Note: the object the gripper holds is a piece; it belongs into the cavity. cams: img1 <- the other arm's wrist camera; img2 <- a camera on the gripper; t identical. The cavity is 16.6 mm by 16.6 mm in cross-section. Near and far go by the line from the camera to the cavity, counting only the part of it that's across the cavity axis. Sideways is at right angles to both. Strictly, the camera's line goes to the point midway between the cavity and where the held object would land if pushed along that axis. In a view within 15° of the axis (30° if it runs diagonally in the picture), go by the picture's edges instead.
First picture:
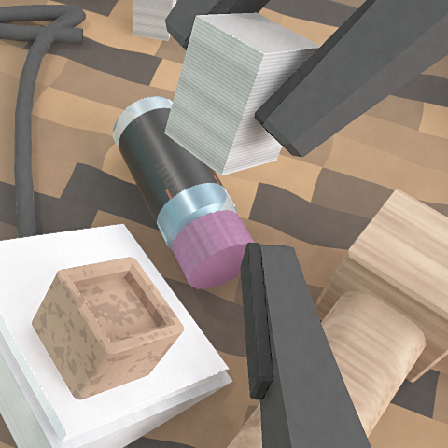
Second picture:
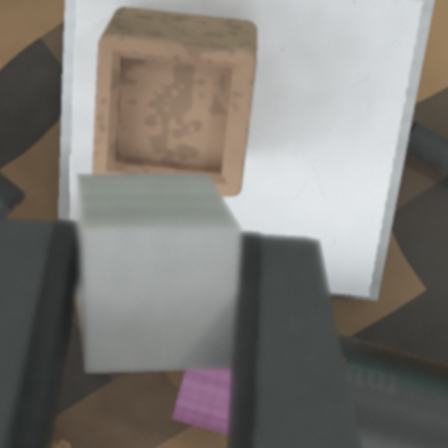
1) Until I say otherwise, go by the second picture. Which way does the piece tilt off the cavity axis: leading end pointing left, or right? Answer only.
Left

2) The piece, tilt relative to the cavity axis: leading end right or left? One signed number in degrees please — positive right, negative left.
-9.2
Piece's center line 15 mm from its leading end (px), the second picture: (155, 281)
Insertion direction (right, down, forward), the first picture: [-0.41, 0.65, 0.63]
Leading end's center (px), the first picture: (220, 147)
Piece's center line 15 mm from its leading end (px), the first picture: (248, 65)
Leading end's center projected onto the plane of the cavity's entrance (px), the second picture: (171, 116)
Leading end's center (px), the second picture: (142, 236)
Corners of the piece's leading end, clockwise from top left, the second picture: (77, 173), (208, 174), (203, 295), (77, 297)
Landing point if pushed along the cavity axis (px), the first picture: (121, 300)
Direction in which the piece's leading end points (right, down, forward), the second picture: [-0.16, -0.34, 0.92]
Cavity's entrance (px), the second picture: (171, 119)
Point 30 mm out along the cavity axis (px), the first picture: (185, 202)

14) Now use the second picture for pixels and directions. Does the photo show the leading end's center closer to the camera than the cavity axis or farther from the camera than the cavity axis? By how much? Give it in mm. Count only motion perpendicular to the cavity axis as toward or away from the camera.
0.5 mm closer

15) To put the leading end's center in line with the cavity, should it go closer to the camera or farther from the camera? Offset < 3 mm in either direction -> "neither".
neither
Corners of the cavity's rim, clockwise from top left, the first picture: (74, 278), (131, 267), (169, 321), (113, 337)
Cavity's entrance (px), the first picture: (122, 300)
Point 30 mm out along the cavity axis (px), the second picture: (153, 194)

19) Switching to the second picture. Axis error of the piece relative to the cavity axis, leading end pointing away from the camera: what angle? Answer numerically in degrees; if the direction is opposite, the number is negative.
9.5

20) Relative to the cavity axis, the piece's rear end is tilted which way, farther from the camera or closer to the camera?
Closer

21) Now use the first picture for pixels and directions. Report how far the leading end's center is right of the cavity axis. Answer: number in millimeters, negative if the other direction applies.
-0.2

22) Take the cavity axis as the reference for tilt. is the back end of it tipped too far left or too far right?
left
